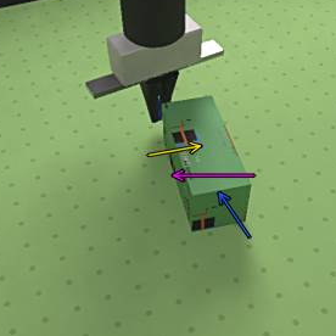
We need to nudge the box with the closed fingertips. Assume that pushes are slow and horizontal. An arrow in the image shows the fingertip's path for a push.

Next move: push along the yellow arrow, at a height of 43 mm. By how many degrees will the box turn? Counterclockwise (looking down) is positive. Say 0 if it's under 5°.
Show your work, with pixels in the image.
The push goes from (148, 155) to (200, 146).
In the image, it goes mostly right.
The center of mass is at (202, 160). Projected to the push's height, it's at (202, 145).
The push's line passes through the center of mass.
Pushing right, through the center of mass, slides it with almost no turn.
Answer: 0
